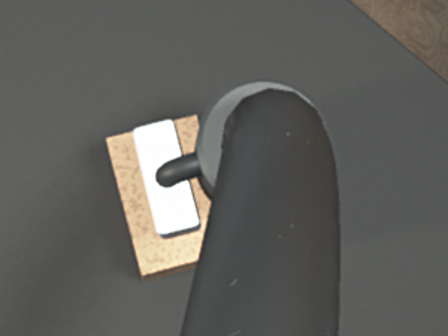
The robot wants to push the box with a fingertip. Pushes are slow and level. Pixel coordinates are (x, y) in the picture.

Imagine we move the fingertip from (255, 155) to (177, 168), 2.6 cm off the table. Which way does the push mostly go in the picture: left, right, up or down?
left

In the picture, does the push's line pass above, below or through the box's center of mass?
Above it

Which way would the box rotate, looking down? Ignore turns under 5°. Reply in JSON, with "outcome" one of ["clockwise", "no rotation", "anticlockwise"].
{"outcome": "anticlockwise"}
